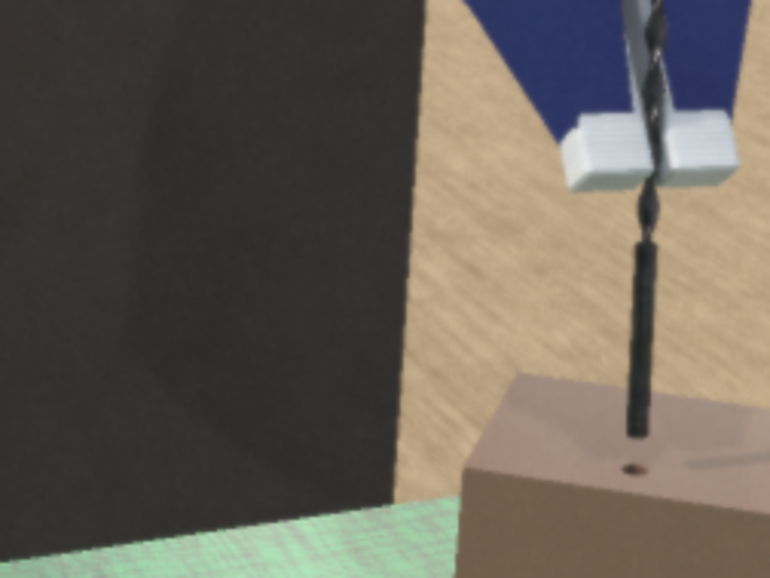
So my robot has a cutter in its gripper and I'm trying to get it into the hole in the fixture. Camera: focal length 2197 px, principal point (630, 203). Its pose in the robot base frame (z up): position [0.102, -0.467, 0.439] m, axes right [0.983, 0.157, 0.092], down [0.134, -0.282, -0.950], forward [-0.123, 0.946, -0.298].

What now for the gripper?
Swing the cutter's top 3 deg right and 7 deg closer to the camera, pivoting on its bottom. Then guide it straight in.
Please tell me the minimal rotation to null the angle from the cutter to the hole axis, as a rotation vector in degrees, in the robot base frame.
[6, 4, 0]
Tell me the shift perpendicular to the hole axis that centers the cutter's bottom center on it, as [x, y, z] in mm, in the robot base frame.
[0.2, -0.1, 0.0]
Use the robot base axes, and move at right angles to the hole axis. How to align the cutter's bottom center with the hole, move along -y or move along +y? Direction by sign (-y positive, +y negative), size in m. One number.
0.0001
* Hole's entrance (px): (635, 469)
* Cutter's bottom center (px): (637, 436)
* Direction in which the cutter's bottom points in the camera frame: [-0.05, 0.98, 0.18]
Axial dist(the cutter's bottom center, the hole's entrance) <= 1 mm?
No
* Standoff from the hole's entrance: 0.0049 m
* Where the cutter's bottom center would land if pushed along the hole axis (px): (633, 469)
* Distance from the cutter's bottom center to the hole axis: 0.0002 m
